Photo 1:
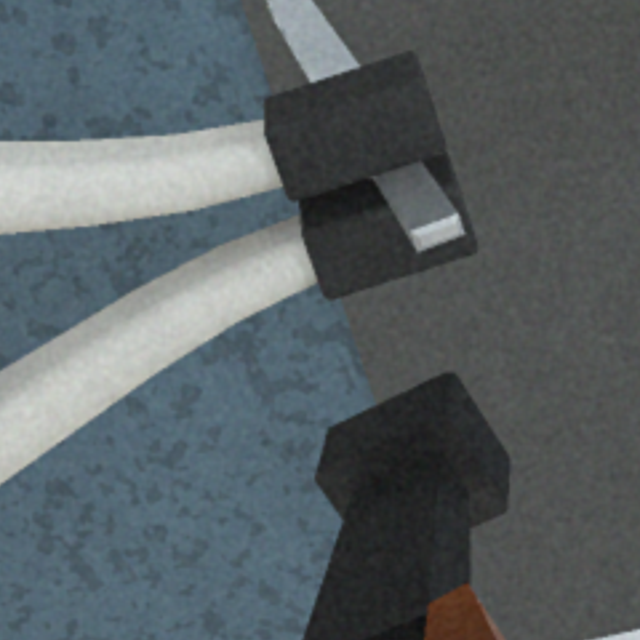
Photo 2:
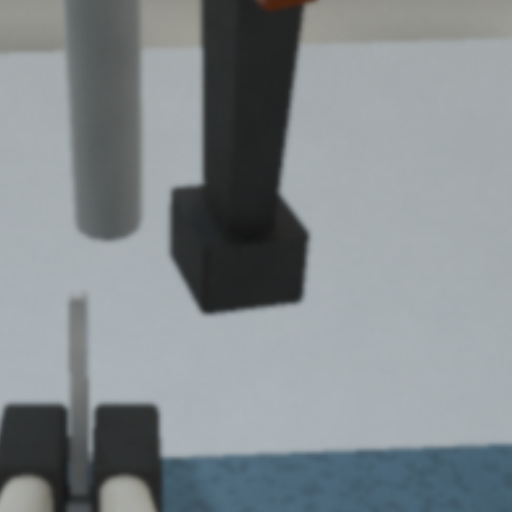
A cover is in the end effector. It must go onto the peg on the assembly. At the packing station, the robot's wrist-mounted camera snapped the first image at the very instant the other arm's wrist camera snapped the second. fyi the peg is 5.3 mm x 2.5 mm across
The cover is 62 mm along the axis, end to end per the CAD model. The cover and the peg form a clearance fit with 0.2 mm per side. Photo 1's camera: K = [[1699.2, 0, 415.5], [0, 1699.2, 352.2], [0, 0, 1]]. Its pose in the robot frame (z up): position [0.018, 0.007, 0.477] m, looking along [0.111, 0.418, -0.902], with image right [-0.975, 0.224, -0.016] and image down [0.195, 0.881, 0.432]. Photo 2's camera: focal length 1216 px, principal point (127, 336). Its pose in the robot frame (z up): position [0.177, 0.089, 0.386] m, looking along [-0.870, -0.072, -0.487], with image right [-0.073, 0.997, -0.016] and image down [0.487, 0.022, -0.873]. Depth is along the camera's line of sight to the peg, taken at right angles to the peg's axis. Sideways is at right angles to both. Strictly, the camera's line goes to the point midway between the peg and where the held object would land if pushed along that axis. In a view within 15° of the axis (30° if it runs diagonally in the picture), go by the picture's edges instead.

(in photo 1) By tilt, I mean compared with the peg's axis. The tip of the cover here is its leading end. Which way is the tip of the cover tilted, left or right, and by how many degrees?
Right, 17 degrees

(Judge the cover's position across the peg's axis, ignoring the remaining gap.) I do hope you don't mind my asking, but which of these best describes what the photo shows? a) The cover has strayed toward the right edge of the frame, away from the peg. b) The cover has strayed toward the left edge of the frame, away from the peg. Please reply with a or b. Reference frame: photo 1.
b

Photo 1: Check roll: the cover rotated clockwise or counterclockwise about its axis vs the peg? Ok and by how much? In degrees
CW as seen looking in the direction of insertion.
counterclockwise, 13°

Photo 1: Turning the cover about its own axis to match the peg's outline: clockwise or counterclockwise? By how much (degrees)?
clockwise, 13°

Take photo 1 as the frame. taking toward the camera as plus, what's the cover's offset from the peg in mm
-18.3 mm
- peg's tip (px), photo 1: (439, 234)
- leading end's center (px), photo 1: (419, 445)
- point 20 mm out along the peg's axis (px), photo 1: (483, 302)
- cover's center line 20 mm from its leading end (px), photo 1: (401, 553)
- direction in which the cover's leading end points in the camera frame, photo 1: [0.09, -0.47, 0.88]
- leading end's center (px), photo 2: (234, 277)
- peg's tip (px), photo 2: (77, 293)
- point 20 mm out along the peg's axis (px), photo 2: (76, 143)
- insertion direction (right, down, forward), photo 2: [0.00, 0.96, 0.29]
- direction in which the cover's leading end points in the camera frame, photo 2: [0.00, 0.83, 0.56]
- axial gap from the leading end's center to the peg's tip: 4.6 mm
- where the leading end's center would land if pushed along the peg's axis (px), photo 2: (233, 313)
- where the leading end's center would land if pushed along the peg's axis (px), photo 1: (410, 427)

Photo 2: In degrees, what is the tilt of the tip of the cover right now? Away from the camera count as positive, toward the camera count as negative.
+17°

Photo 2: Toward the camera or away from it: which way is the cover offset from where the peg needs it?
Toward

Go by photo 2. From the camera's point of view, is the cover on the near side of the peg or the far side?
The near side.
